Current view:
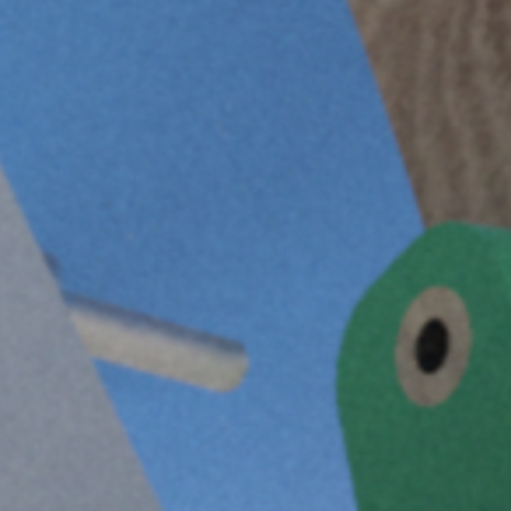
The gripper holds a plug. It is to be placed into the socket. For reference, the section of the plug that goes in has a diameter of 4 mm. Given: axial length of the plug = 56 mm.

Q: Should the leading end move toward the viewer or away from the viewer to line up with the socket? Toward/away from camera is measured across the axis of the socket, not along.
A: Toward
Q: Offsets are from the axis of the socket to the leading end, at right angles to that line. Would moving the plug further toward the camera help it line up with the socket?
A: Yes
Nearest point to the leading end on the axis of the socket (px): (249, 328)
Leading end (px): (236, 368)
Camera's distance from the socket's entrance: 10.1 cm
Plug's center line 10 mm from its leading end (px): (126, 337)
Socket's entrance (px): (432, 346)
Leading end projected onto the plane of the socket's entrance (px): (419, 383)
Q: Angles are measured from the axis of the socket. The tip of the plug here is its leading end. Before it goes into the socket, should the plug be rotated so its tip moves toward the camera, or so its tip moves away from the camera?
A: It should be rotated so its tip moves toward the camera.
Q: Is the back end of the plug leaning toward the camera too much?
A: Yes
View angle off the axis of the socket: 52 deg
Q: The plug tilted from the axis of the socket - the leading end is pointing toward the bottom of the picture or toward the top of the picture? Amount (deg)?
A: 8 deg down
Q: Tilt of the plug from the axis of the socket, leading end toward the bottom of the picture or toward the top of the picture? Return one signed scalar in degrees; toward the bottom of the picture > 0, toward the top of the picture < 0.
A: 8
